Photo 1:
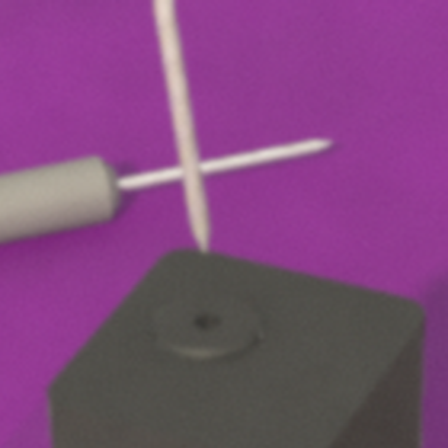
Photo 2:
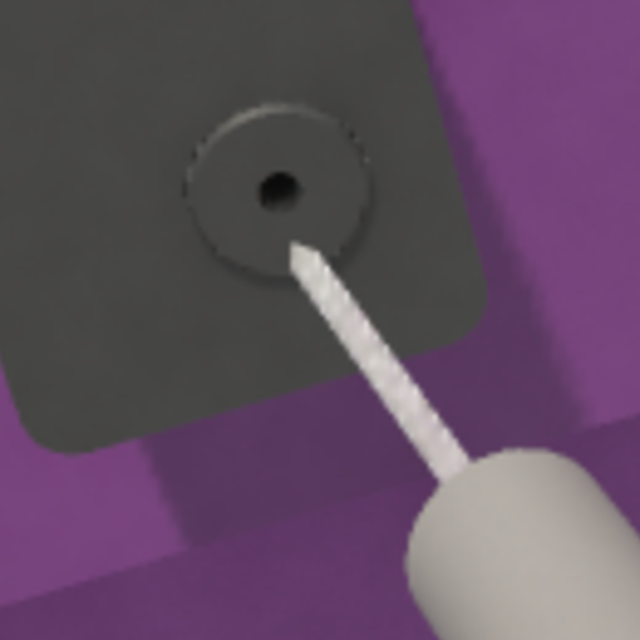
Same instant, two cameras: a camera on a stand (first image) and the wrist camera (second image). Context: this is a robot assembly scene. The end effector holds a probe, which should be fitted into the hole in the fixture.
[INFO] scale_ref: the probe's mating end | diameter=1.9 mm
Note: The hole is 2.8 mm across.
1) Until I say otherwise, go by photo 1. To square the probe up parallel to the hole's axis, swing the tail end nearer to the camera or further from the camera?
Nearer

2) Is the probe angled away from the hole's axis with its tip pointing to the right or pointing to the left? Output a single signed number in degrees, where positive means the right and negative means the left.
7

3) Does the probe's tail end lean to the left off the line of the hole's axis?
Yes

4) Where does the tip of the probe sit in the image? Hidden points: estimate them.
(205, 251)

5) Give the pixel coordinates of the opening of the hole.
(207, 321)

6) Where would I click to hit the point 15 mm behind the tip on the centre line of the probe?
(182, 115)

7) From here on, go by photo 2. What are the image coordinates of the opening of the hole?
(279, 193)

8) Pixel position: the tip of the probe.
(293, 245)

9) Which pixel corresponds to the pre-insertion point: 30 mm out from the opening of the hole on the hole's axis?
(334, 400)

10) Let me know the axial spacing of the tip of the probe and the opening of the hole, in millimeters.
8

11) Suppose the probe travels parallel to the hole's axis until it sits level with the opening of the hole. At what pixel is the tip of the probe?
(279, 193)

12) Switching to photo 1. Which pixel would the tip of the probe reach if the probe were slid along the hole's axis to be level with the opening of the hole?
(207, 321)
